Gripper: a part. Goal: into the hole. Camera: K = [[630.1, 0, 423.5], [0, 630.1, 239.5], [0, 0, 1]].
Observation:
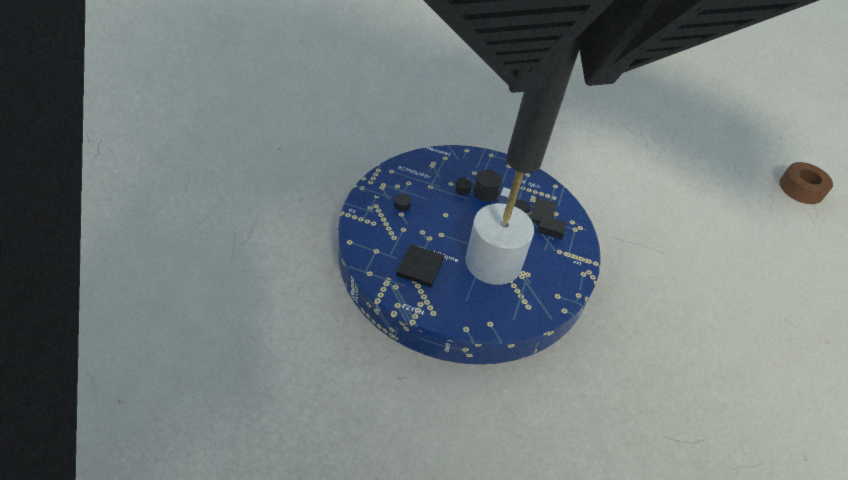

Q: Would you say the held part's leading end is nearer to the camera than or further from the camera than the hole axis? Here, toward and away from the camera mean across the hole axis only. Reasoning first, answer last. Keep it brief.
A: Lower end at [504, 224], hole at [504, 224]
Gap along the axis ≈ 1.9 mm
Pushed straight in, it lands at [502, 229]
Its miss has a component of 5.9 px nearer to the camera
Scale that way ≈ 2.84 px/mm
Offset = 5.9 / 2.84 = 2.1 mm
Answer: Nearer

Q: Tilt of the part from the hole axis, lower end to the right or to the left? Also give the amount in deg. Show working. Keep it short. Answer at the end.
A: Lower end at [504, 224]
30 mm back along its center line: [531, 133]
If it were straight, that would be at [531, 130]
The difference has a component of 1.2 px to the right
At about 4.73 px/mm, that's 1.2 / 4.73 = 0.3 mm
Its top leans asin(0.3 / 30) = 1° that way, so its lower end points to the left
Answer: 1° left

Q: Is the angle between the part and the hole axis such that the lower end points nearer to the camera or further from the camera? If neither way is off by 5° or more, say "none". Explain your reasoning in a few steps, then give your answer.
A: Lower end at [504, 224]
30 mm back along its center line: [531, 133]
If it were straight, that would be at [531, 130]
The difference has a component of 3.0 px nearer to the camera
At about 2.88 px/mm, that's 3.0 / 2.88 = 1.0 mm
Its top leans asin(1.0 / 30) = 2° that way, so its lower end points further from the camera
Answer: none

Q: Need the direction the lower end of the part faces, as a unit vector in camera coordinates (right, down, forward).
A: [-0.10, 0.63, 0.77]

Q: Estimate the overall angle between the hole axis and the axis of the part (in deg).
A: 2
